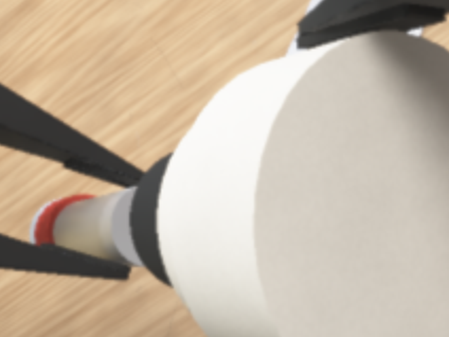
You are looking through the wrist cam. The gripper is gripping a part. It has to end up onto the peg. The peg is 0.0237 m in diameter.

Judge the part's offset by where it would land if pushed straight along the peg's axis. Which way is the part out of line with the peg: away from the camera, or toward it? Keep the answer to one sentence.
It is out of line toward the camera.

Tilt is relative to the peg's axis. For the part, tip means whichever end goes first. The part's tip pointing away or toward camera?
toward

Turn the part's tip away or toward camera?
away

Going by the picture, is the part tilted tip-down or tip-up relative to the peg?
tip-up

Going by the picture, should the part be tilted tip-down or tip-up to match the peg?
tip-down
